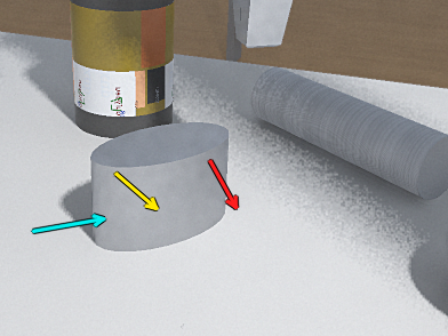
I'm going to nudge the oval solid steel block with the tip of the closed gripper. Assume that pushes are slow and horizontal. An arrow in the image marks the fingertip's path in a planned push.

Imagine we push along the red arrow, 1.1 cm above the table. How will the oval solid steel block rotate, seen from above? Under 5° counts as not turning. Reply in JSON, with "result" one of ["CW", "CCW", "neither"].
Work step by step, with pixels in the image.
The push goes from (210, 161) to (236, 207).
In the image, it goes mostly down.
The center of mass is at (162, 184). Projected to the push's height, it's at (162, 203).
The push's line passes right of the center of mass.
Pushing down, right of the center of mass, turns it clockwise.
Answer: {"result": "CW"}
